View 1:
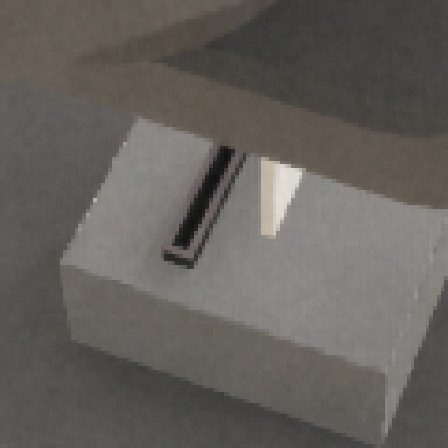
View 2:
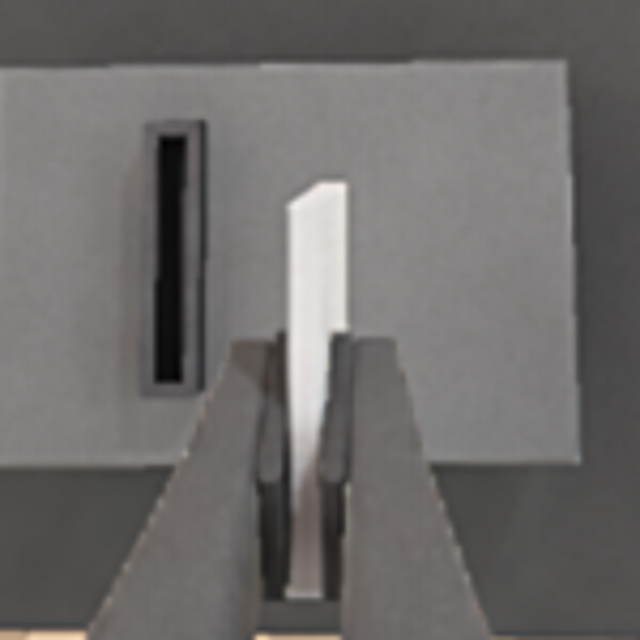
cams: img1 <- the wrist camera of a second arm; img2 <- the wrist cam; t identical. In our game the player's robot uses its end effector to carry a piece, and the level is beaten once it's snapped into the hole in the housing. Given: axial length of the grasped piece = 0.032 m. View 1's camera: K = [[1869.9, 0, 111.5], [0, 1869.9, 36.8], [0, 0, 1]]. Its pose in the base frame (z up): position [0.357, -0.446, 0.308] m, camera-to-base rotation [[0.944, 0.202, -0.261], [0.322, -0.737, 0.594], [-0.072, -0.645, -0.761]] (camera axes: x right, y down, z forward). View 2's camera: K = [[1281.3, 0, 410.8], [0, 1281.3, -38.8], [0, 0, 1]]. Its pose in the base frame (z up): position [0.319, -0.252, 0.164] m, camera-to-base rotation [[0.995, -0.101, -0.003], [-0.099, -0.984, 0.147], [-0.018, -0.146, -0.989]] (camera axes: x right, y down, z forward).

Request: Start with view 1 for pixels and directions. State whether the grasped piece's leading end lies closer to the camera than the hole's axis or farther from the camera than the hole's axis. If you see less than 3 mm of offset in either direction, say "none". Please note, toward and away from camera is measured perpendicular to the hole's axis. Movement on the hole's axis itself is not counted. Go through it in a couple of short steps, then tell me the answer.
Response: View 1: leading end at [292, 181], hole at [205, 194]
View 2: leading end at [334, 321], hole at [170, 257]
Let g be the gap along the axis, d the offset away from view 1's camera, and s the offset to the right in view 1
s ≈ 15.3 mm
In view 1 it looks 1.3 mm out along the axis: 0.58 g + 0.81 d - 0.03 s = 1.3
In view 2 it looks 10.5 mm across the axis (down is positive): -1.0 d - 0.03 s = 10.5
Solving: g = 18.3 mm, d = -11.0 mm
Answer: closer

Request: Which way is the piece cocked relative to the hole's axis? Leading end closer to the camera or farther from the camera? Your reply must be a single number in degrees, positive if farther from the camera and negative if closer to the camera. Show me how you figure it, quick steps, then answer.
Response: If it were straight, the piece would be seen about 36° from end-on
It's seen about 34° from end-on
Its tail end leans 36 - 34 = 2° closer to the camera, so its leading end points farther from the camera
Answer: 2

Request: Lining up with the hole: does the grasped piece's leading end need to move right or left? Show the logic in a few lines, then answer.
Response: Leading end at [292, 181], hole at [205, 194]
Gap along the axis ≈ 18.4 mm
Pushed straight in, it lands at [292, 242]
Its miss has a component of 85.5 px right
Scale that way ≈ 5.58 px/mm
Offset = 85.5 / 5.58 = 15.3 mm
Answer: left
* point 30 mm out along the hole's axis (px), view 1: [199, 91]
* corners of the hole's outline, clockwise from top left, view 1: [222, 140], [238, 144], [187, 250], [171, 245]
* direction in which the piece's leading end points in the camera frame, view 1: [0.06, 0.62, 0.78]
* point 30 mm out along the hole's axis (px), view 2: [93, 287]
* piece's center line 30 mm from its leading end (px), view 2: [307, 391]
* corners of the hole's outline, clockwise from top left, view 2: [156, 134], [187, 134], [184, 383], [152, 383]
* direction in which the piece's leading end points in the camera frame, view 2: [0.00, 0.13, 0.99]
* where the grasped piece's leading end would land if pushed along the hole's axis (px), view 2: [348, 297]
